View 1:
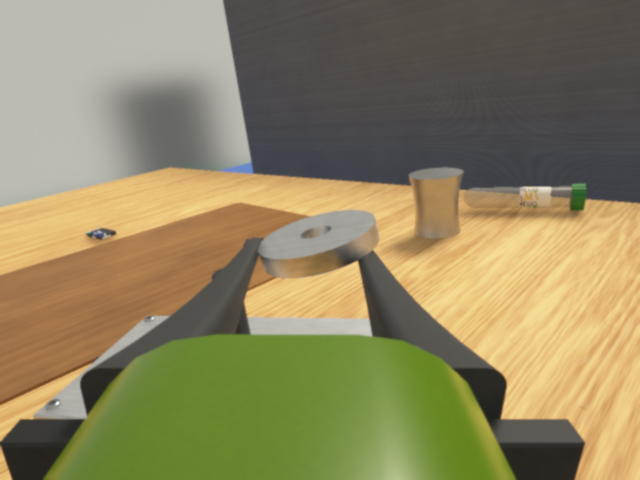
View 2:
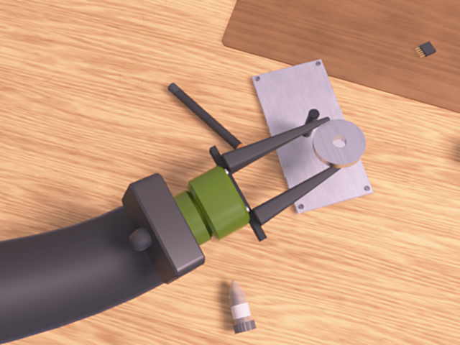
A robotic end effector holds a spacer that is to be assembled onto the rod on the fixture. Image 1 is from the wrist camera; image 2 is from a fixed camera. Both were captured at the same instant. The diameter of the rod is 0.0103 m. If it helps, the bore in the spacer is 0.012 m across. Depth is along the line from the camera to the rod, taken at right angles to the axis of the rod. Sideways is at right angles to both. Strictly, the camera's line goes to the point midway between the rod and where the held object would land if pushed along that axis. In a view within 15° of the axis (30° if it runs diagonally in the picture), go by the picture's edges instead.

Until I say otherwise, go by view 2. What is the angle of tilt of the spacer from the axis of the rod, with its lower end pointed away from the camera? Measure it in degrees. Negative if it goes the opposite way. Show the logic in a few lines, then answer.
If it were straight, the spacer would be seen about 26° from end-on
It's seen about 30° from end-on
Its back end leans 30 - 26 = 4° further from the camera, so its lower end points nearer to the camera
Answer: -4
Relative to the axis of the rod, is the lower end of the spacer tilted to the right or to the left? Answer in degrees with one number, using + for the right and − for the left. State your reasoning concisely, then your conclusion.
Lower end at (338, 145)
10 mm back along its center line: (339, 139)
If it were straight, that would be at (340, 141)
The difference has a component of 1.4 px to the left
At about 1.18 px/mm, that's 1.4 / 1.18 = 1.2 mm
Its back end leans asin(1.2 / 10) = 7° that way, so its lower end points to the right
Answer: +7
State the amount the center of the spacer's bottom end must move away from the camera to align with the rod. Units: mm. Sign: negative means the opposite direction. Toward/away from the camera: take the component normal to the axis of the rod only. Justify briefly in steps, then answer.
View 2: lower end at (338, 145), rod at (314, 113)
View 1: lower end at (321, 250), rod at (224, 272)
Let g be the gap along the axis, d the offset away from view 2's camera, and s the offset to the right in view 2
s ≈ 31.7 mm
In view 2 it looks -18.6 mm out along the axis: 0.47 g + 0.88 d - 0.07 s = -18.6
In view 1 it looks 0.2 mm out along the axis: 0.93 g + 0.35 d + 0.11 s = 0.2
Solving: g = 4.3 mm, d = -20.9 mm
Answer: +20.9
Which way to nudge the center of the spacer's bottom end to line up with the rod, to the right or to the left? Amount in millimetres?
31.7 mm left
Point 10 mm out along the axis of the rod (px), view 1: (219, 247)
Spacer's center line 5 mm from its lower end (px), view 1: (317, 238)
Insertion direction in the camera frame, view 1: [0.12, 0.93, 0.35]
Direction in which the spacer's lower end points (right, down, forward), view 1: [0.26, 0.90, 0.35]
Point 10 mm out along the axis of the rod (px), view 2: (316, 108)
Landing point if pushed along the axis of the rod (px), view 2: (337, 147)
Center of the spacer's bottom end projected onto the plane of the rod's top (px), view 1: (322, 261)
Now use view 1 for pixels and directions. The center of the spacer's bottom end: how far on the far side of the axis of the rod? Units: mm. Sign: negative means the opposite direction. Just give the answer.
-6.2
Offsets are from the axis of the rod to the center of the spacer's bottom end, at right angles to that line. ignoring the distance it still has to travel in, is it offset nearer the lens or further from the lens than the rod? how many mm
nearer the lens, 6.2 mm
